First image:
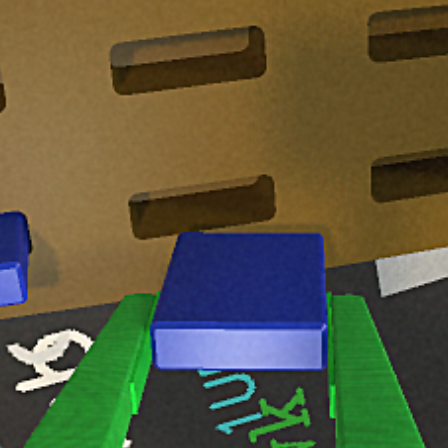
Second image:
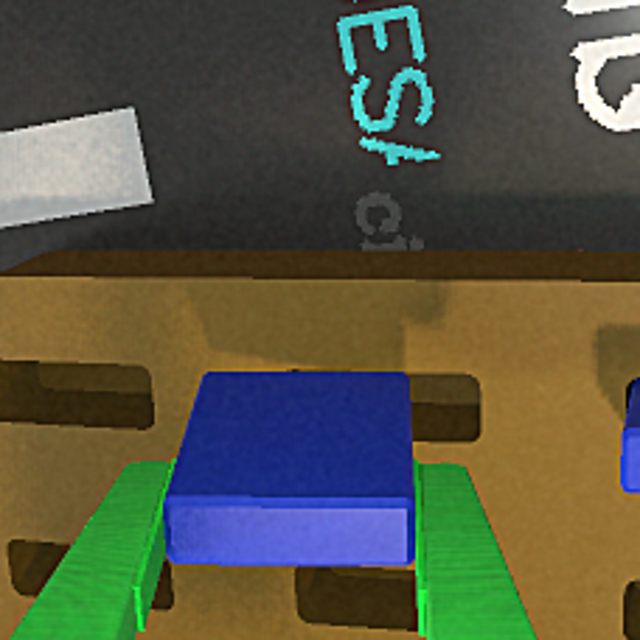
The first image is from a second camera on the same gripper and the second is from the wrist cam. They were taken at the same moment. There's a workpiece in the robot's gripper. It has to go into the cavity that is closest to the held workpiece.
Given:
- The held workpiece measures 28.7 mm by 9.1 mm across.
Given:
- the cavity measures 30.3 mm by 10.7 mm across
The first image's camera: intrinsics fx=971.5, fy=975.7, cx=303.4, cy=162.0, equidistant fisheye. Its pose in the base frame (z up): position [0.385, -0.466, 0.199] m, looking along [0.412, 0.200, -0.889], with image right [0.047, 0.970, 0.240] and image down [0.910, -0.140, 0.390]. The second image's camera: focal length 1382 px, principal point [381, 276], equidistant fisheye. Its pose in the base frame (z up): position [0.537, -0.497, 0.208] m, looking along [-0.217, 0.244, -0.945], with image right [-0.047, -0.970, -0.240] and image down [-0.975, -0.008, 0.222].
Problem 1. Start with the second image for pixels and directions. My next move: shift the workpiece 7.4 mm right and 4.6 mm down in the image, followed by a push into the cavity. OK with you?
Not yet. Tilt the workpiece's back end 14° left and 5° up in the image, pivoting on its leading end. Twist it 3° counterclockwise, as seen from its back end. Then make that move, and push it straight in.
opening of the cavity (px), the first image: [203, 207]
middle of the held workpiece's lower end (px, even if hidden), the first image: [250, 252]
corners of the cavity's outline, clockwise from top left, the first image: [127, 194], [273, 173], [276, 219], [133, 241]
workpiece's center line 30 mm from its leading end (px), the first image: [241, 323]
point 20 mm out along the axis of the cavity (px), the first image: [219, 253]
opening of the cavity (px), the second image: [379, 406]
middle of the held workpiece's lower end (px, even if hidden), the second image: [305, 399]
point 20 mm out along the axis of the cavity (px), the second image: [343, 452]
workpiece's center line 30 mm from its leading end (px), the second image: [293, 499]
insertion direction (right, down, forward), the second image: [0.24, -0.22, 0.95]
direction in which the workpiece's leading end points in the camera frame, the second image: [0.00, -0.32, 0.95]
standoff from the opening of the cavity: 12.7 mm
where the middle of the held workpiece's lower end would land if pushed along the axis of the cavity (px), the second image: [330, 373]
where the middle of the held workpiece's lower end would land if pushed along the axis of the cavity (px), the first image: [239, 223]
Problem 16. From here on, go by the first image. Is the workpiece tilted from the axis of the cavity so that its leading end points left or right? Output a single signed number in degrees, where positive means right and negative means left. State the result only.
12
